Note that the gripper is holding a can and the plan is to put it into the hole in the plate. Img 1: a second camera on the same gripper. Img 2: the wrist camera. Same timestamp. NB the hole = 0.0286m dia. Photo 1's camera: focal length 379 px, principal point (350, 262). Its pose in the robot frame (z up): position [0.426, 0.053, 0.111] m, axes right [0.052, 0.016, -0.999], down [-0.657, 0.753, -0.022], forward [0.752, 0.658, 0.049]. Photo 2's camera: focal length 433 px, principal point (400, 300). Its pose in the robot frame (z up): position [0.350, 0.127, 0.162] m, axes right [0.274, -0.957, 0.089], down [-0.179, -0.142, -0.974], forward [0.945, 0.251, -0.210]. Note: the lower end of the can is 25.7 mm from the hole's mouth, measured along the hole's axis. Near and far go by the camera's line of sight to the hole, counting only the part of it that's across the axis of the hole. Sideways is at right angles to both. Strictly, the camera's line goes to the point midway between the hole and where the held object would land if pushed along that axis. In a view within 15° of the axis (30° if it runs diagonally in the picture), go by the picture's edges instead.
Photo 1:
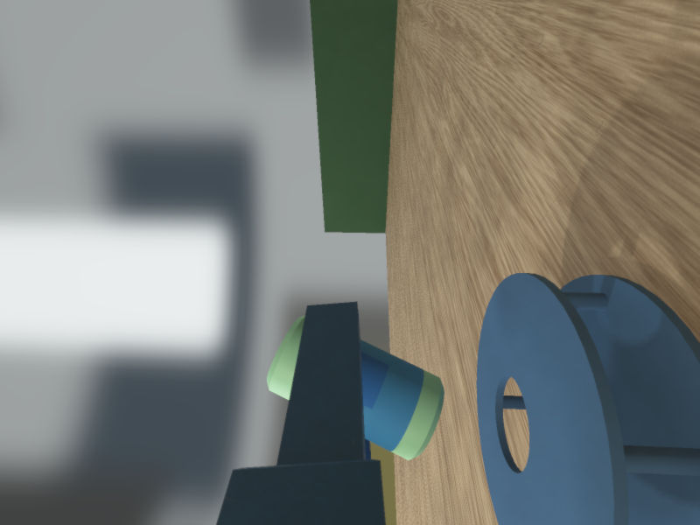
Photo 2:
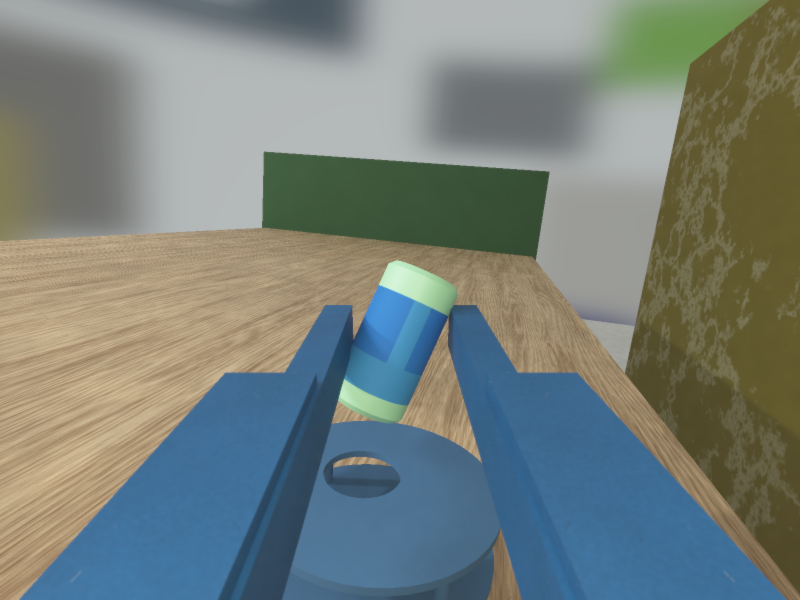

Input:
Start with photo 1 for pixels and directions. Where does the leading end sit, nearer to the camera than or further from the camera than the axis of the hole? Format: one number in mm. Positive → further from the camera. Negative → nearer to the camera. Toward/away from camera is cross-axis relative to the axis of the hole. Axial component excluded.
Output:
1

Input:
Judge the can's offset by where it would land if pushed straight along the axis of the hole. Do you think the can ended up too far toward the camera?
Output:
No

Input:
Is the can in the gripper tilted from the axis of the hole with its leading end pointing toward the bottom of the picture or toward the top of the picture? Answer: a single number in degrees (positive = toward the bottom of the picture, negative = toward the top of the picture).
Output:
23
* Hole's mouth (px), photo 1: (510, 421)
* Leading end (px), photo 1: (428, 419)
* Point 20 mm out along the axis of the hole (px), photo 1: (446, 419)
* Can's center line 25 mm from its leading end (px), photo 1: (358, 385)
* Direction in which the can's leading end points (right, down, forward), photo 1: [0.91, 0.41, -0.10]
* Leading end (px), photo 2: (365, 407)
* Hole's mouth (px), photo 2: (362, 472)
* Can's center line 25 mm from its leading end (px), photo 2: (394, 343)
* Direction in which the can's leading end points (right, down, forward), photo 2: [-0.41, 0.91, -0.02]
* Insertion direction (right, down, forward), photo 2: [-0.09, 0.97, 0.21]
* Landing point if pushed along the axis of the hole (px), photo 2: (359, 471)
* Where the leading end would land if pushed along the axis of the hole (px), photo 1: (509, 423)

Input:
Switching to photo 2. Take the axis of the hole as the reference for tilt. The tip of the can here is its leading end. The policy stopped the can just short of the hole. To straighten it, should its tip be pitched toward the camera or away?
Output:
Its tip should be pitched away from the camera.

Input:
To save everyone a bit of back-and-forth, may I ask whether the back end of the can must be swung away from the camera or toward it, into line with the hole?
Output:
Toward
